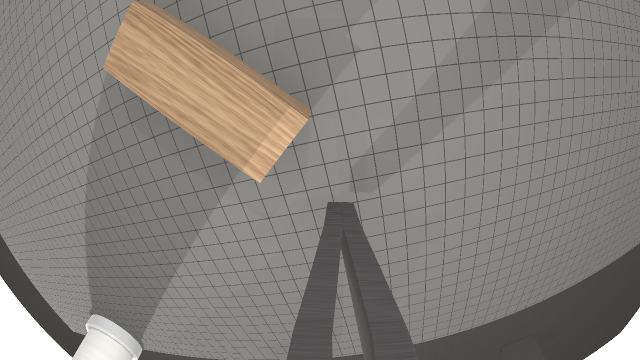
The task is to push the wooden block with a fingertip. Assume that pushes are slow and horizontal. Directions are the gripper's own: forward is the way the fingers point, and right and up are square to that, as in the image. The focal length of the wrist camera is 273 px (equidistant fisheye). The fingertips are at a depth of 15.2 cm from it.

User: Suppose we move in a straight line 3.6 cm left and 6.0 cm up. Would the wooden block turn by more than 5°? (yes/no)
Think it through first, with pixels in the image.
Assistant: The push goes from (339, 213) to (271, 104).
In the image, it goes mostly up.
The center of mass is at (198, 83).
The push's line passes right of the center of mass.
Pushing up, right of the center of mass, turns it counterclockwise.
Answer: yes
